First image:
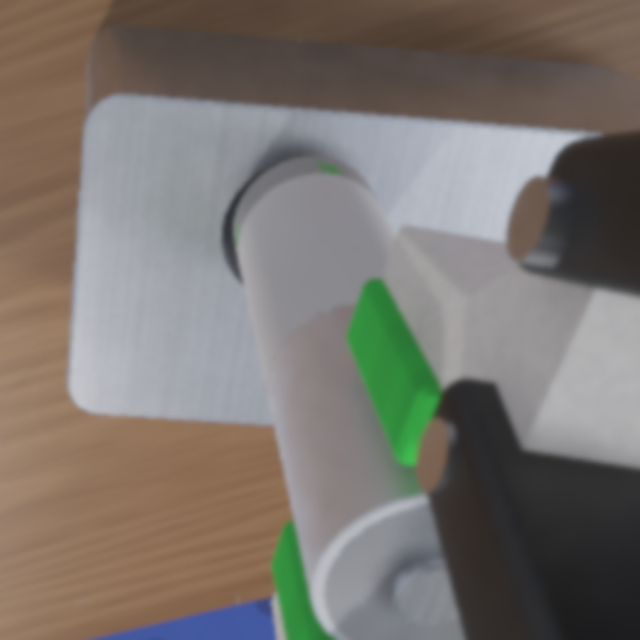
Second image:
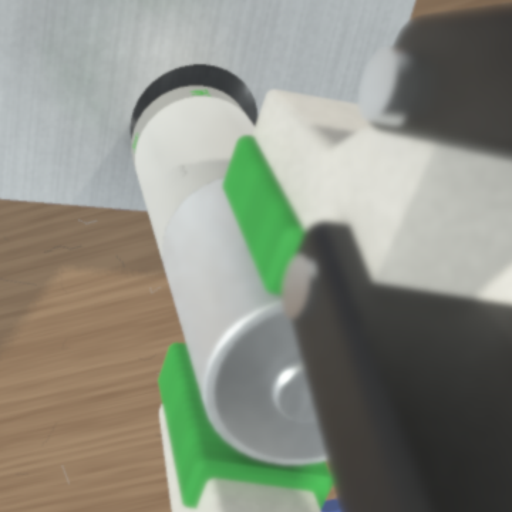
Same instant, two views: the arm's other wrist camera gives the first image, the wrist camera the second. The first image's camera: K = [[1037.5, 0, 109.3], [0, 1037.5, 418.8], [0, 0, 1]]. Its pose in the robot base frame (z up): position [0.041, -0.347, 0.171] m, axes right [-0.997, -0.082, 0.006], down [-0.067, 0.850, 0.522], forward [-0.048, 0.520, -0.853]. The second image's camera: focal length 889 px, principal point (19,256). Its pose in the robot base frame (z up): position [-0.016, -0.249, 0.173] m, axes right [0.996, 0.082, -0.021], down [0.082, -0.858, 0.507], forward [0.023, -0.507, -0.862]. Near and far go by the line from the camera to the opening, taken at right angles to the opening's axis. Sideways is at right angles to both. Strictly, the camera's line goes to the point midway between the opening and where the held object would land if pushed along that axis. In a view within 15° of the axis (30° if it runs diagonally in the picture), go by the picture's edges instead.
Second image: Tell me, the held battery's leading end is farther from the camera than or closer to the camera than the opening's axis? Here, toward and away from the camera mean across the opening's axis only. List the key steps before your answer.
The second image: tip at (190,143), opening at (193,125)
The first image: tip at (305,223), opening at (296,233)
Let g be the gap along the axis, d the offset away from the second image's camera, and s the offset to the right in the second image
s ≈ -1.4 mm
In the second image it looks 2.3 mm out along the axis: 0.41 g + 0.91 d + 0.01 s = 2.3
In the first image it looks -0.6 mm out along the axis: 0.4 g - 0.92 d - 0.04 s = -0.6
Solving: g = 2.1 mm, d = 1.6 mm
So: farther
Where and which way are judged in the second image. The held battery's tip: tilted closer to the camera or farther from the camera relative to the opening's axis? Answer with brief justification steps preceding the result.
Tip at (190,143)
50 mm back along its center line: (267,302)
If it were straight, that would be at (258,331)
The difference has a component of 23.4 px closer to the camera
At about 7.74 px/mm, that's 23.4 / 7.74 = 3.0 mm
Its tail end leans asin(3.0 / 50) = 3° that way, so its tip points farther from the camera
So: farther
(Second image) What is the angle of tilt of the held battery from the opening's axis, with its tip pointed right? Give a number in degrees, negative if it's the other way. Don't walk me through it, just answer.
-2
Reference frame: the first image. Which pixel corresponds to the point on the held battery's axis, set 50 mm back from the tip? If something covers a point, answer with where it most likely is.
(389,465)
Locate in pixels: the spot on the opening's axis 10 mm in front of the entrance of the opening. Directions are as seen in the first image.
(309,263)
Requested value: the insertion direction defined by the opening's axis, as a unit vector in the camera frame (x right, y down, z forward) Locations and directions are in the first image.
[-0.01, -0.52, 0.85]
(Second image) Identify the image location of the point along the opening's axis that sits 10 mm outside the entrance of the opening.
(203,151)
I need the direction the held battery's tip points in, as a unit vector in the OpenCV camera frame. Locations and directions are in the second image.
[0.01, -0.45, 0.90]
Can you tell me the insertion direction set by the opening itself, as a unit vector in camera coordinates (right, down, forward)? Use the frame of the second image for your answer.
[0.02, -0.51, 0.86]
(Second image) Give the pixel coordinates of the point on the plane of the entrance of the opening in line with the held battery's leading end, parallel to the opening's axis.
(188,138)
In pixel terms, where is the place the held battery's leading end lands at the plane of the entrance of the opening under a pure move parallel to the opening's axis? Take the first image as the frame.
(302,218)
